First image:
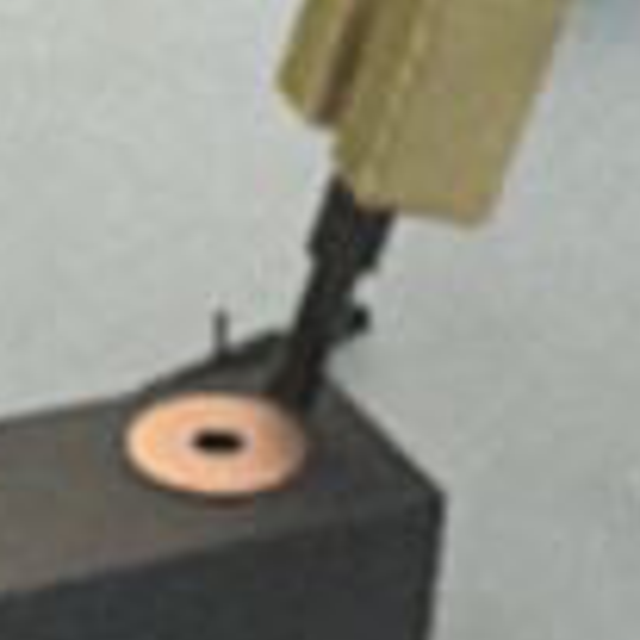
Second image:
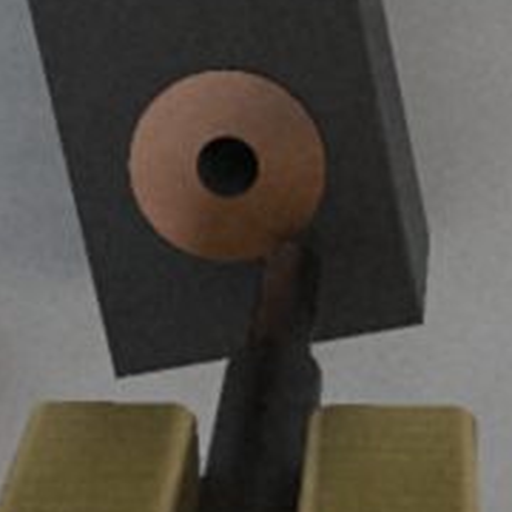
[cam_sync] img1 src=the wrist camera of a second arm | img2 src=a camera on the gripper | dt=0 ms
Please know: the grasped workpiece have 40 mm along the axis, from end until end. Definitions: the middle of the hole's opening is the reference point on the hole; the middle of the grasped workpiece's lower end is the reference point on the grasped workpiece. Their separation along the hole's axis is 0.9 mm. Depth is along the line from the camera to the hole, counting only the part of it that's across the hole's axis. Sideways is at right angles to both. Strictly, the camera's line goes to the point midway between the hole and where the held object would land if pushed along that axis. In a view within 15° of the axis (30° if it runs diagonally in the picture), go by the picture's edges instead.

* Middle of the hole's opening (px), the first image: (218, 442)
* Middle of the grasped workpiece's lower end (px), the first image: (288, 398)
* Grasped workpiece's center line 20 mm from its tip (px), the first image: (350, 232)
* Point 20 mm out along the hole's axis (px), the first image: (230, 268)
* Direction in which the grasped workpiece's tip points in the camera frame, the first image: [-0.34, 0.91, 0.25]
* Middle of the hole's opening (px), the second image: (227, 166)
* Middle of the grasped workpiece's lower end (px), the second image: (292, 266)
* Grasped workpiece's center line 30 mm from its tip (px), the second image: (255, 490)
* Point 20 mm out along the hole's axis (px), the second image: (188, 229)
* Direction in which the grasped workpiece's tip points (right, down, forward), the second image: [0.01, -0.41, 0.91]
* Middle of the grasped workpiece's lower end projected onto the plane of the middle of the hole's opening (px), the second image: (293, 263)
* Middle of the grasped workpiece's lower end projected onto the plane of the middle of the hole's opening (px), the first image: (288, 405)

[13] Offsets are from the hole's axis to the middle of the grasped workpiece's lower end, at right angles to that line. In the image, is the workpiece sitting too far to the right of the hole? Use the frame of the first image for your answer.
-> Yes

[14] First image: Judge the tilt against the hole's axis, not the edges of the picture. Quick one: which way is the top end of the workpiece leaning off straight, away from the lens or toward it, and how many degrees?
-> Away from the lens, 6°

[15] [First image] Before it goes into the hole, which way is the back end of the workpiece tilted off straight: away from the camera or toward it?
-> The back end is tilted 6° away from the camera.

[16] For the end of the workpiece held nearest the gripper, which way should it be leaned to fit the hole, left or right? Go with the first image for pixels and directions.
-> left

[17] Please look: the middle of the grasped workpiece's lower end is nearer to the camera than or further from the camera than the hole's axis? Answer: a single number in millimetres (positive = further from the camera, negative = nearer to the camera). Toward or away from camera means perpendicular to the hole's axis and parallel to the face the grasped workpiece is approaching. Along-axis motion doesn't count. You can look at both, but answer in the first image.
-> 9

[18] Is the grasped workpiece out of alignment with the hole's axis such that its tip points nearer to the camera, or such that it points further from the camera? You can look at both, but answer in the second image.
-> Nearer

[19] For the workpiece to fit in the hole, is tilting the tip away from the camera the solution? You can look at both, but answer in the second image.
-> Yes
